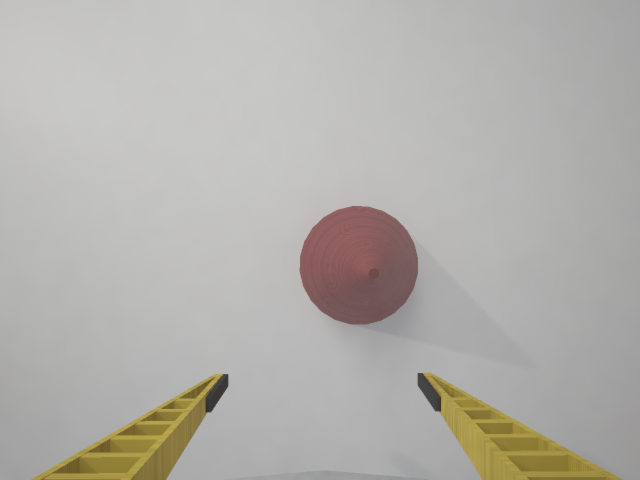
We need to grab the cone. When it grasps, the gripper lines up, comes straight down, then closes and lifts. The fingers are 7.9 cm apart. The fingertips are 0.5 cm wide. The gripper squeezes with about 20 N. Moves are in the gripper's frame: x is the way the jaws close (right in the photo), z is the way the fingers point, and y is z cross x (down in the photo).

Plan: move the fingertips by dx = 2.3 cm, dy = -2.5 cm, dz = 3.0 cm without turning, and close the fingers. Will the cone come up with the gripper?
No.
